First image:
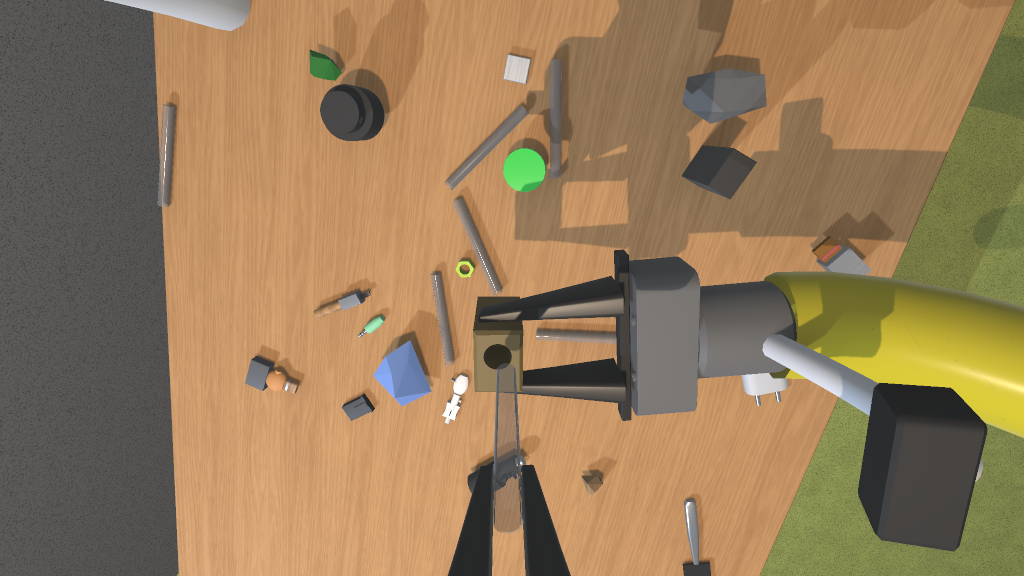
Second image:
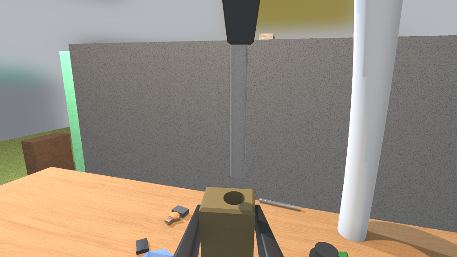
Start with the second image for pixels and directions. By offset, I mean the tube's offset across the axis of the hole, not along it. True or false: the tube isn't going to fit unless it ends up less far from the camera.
False
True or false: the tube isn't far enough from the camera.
True
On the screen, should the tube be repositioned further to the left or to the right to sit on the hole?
It should be repositioned further to the left.
